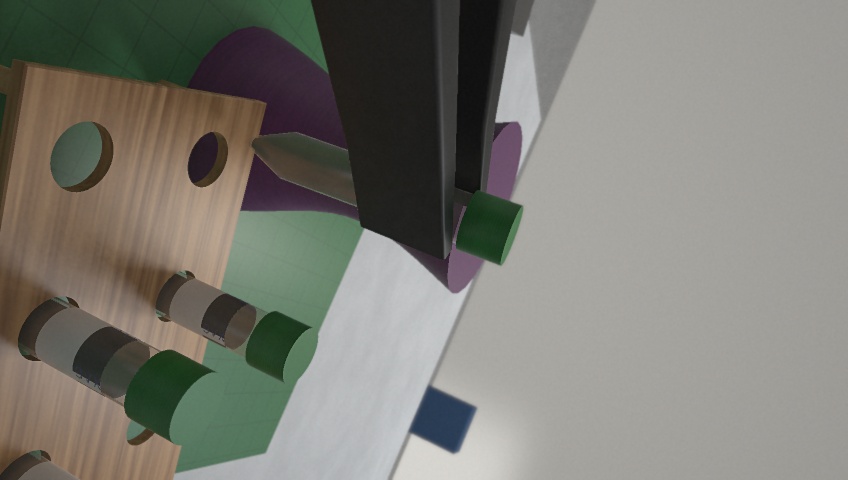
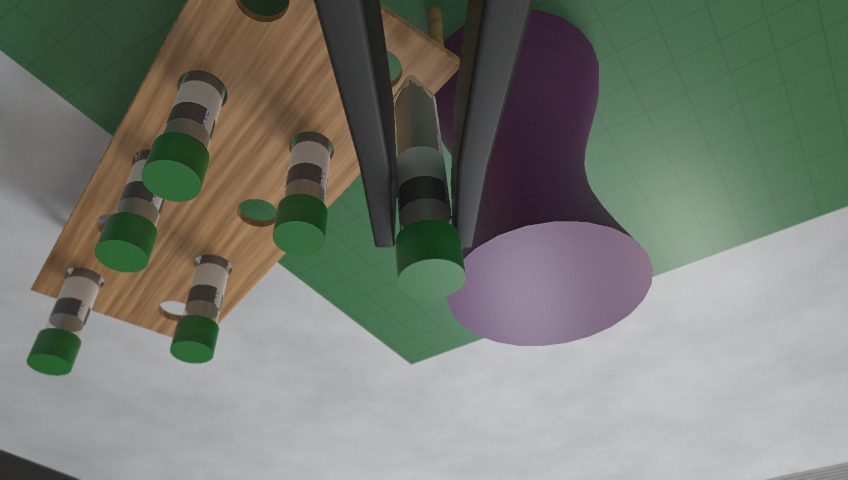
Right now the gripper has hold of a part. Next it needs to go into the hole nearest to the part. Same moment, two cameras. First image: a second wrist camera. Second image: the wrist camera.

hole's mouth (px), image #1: (208, 159)
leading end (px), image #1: (252, 142)
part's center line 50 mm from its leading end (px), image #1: (422, 203)
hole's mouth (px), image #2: (377, 70)
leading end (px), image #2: (411, 79)
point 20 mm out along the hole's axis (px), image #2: (375, 110)
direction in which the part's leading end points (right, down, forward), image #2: [-0.08, -0.77, 0.63]
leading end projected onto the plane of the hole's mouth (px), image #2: (410, 66)
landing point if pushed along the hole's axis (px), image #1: (232, 134)
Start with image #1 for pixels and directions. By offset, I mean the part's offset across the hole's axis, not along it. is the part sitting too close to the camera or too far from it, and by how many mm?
too far from the camera, 6 mm
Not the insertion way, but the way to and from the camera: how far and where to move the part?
6 mm closer to the camera
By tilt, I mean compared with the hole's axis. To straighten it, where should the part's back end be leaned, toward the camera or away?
It should be leaned toward the camera.
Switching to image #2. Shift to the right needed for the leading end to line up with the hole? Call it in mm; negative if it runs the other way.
-10
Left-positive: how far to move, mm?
10 mm
